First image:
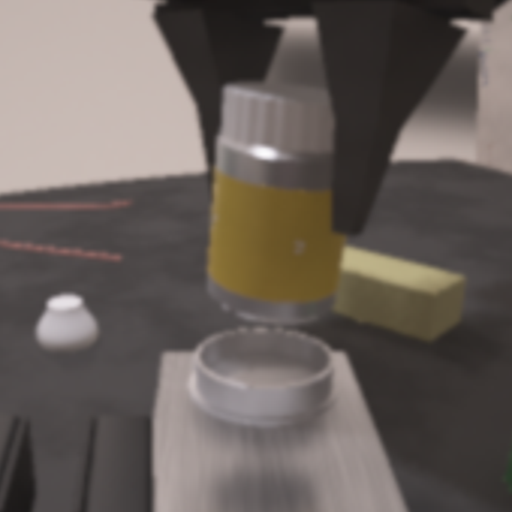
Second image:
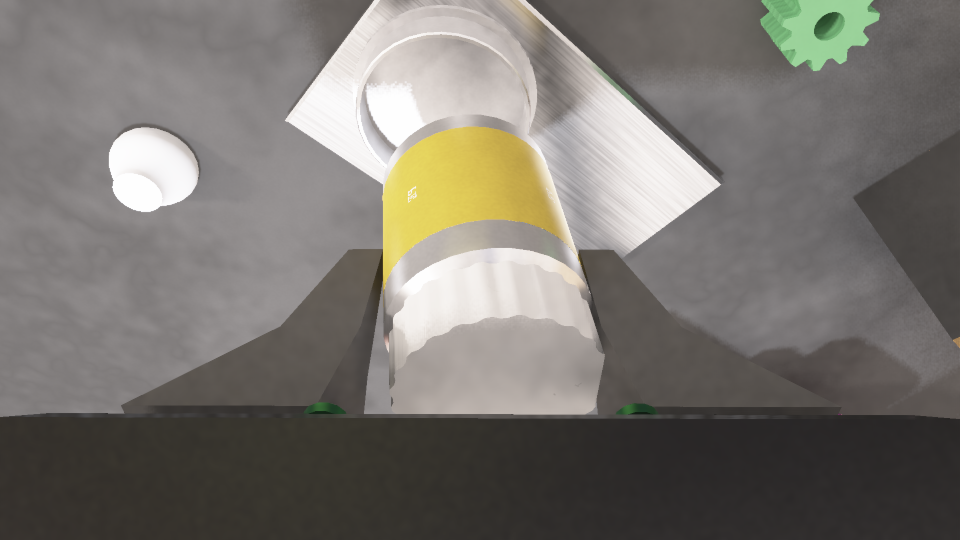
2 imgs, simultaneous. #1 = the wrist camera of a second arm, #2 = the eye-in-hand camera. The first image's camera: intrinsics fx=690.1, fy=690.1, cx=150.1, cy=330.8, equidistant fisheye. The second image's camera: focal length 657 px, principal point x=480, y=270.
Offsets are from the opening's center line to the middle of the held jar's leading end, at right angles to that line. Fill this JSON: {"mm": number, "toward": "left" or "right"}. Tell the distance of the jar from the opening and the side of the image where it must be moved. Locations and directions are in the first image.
{"mm": 1.3, "toward": "left"}

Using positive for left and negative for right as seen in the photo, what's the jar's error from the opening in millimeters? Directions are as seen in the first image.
-1.3 mm

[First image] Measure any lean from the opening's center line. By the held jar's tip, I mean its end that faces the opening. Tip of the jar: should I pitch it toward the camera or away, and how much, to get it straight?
Toward, 4°

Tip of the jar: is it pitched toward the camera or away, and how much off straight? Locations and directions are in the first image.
Away, 4°

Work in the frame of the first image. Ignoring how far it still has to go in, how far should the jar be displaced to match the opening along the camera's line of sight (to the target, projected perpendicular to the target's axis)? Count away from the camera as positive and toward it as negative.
+7.2 mm

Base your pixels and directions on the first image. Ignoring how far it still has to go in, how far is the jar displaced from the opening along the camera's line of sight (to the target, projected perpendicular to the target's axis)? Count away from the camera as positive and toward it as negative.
-7.2 mm

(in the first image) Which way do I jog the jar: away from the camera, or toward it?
away

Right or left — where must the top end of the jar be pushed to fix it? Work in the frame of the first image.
It must be pushed to the left.

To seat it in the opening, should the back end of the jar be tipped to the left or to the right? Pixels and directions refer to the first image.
left
